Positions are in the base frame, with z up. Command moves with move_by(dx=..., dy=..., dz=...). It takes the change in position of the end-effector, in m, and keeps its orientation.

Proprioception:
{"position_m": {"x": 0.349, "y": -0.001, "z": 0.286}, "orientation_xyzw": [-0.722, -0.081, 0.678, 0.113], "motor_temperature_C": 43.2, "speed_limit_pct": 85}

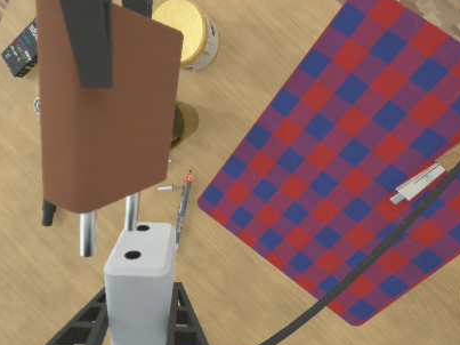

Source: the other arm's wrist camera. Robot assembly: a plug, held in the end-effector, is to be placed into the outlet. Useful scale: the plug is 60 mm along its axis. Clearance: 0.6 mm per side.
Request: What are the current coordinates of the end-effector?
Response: {"x": 0.349, "y": -0.001, "z": 0.286}
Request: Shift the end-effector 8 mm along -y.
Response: move_by(dx=0.000, dy=-0.008, dz=0.000)
